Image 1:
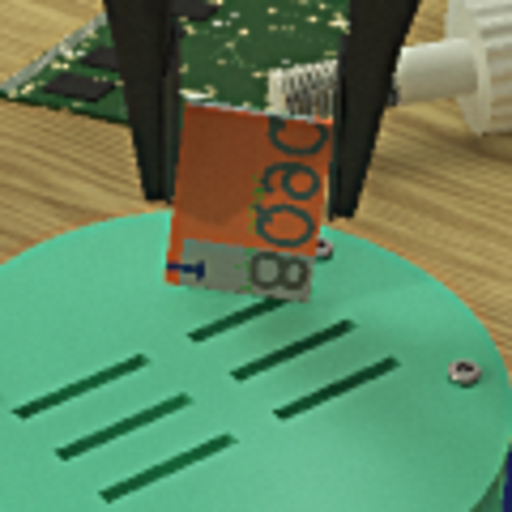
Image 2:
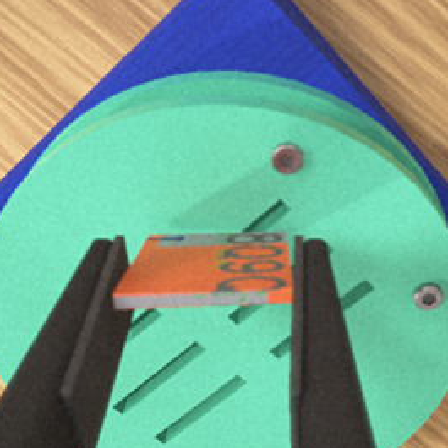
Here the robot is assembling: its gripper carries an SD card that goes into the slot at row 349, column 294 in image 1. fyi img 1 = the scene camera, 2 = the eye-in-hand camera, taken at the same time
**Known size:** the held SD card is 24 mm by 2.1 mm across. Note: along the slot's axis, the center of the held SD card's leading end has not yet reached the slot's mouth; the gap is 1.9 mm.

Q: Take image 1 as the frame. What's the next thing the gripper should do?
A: Tilt the SD card's rear end 3 degrees left and 16 degrees towards the camera, pivoting on its leading end. Roll it 42 degrees counterclockwise, as seen from its rear end. Shift the SD card 10.1 mm right and 11.5 mm towards the camera. Then slide it straight in.
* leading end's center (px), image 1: [236, 291]
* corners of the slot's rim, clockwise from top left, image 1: [228, 372], [348, 318], [359, 327], [239, 382]
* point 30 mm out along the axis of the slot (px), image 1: [307, 205]
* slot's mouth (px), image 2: [279, 284]
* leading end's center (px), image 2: [218, 238]
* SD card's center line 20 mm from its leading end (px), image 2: [210, 272]
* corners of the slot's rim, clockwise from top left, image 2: [227, 316], [324, 240], [334, 250], [237, 325]
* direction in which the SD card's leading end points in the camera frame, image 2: [-0.06, -0.21, 0.97]
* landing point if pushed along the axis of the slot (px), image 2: [219, 232]
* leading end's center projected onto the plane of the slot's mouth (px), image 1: [236, 300]
